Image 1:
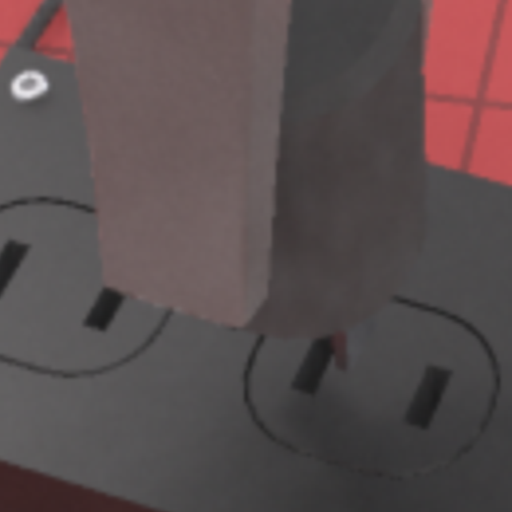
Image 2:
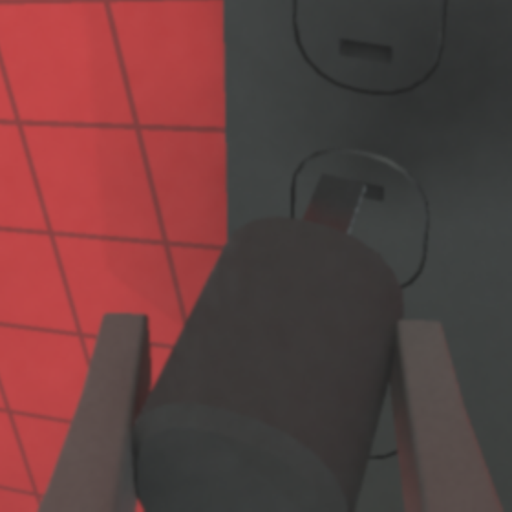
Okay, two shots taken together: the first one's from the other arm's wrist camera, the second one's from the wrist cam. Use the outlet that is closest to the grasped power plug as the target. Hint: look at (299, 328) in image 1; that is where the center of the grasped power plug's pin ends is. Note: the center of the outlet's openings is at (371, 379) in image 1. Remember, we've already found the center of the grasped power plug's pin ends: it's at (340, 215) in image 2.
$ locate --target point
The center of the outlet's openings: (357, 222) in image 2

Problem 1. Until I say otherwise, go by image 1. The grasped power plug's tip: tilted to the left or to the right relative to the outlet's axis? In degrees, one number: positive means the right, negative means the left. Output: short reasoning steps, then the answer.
Tip at (299, 328)
20 mm back along its center line: (285, 209)
If it were straight, that would be at (277, 209)
The difference has a component of 8.1 px to the right
At about 10.71 px/mm, that's 8.1 / 10.71 = 0.8 mm
Its tail end leans asin(0.8 / 20) = 2° that way, so its tip points to the left
=> -2
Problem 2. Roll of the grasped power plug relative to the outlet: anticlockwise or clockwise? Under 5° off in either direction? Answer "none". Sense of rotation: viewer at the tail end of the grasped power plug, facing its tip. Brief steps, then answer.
Across its tip, its midline runs from (237, 305) to (362, 351)
Matched to the outlet, that would run from (235, 307) to (364, 348)
So it's rolled about 3° clockwise
=> none
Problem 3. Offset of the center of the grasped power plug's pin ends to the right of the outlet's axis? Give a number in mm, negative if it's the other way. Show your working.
Tip at (299, 328), outlet at (371, 379)
Gap along the axis ≈ 7.6 mm
Pushed straight in, it lands at (307, 368)
Its miss has a component of 61.3 px to the left
Scale that way ≈ 9.55 px/mm
Offset = 61.3 / 9.55 = 6.4 mm
=> -6.4
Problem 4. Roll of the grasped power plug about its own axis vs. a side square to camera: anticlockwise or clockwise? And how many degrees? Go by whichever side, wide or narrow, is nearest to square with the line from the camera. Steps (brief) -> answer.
Across its tip, its midline runs from (237, 305) to (362, 351)
Square to the camera, that would run from (230, 336) to (368, 320)
So it's rolled about 32° clockwise
=> 32° clockwise
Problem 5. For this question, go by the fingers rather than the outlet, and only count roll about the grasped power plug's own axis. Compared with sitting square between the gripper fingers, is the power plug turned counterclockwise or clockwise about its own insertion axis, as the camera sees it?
Clockwise
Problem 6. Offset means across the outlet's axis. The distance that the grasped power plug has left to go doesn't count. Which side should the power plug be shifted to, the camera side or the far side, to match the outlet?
The camera side, 2.7 mm.
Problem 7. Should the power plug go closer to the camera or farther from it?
Closer
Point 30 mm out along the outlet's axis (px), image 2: (302, 361)
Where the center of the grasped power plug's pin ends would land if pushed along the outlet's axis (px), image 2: (353, 185)
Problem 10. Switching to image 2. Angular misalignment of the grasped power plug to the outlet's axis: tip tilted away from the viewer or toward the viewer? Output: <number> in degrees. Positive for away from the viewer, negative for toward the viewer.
-2
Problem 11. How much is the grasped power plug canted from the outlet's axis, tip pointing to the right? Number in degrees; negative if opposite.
-1
